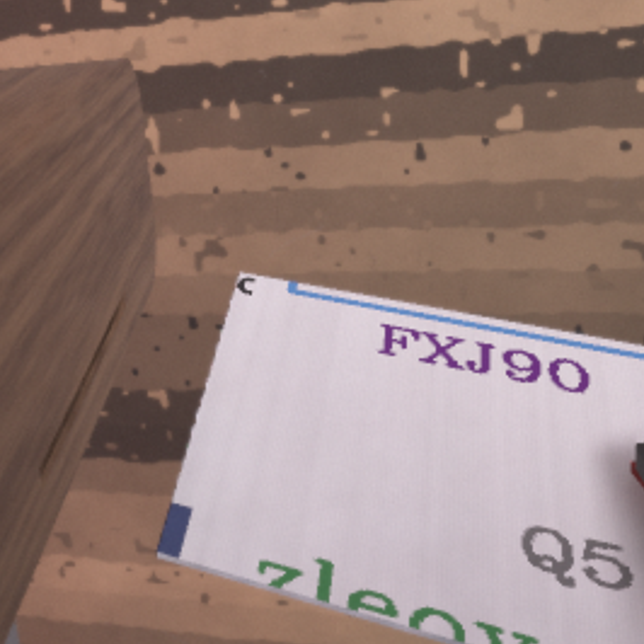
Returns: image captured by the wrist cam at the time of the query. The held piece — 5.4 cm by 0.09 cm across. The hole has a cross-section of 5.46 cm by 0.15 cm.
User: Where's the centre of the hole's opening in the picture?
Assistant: (90, 373)
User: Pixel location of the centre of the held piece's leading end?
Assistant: (203, 393)
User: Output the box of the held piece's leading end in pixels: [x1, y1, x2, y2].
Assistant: [158, 277, 237, 547]
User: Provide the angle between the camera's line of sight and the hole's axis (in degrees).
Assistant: 77°
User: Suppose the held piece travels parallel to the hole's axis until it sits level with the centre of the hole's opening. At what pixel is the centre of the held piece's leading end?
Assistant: (102, 391)
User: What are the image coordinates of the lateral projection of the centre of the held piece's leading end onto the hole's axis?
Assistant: (195, 375)
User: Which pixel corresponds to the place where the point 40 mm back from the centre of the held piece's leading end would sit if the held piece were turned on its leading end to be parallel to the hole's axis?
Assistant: (547, 401)
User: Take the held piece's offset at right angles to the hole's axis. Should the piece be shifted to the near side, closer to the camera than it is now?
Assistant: Yes
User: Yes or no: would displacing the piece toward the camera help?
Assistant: Yes
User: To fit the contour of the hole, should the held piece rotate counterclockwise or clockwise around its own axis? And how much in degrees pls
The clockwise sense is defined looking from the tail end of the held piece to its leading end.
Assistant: Clockwise, 17°
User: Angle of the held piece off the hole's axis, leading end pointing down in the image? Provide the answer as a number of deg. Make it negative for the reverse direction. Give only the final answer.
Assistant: -12
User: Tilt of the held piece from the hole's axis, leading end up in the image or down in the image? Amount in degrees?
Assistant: Up, 12°
